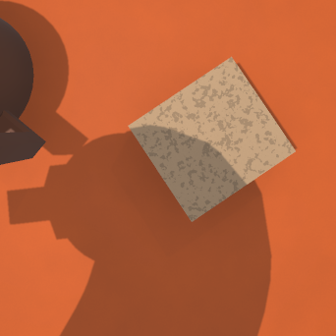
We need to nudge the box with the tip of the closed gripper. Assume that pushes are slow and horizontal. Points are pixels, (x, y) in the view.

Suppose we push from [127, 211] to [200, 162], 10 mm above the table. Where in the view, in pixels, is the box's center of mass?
[210, 137]

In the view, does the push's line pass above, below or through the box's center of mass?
Below it

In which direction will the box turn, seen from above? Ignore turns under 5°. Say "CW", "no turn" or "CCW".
CCW
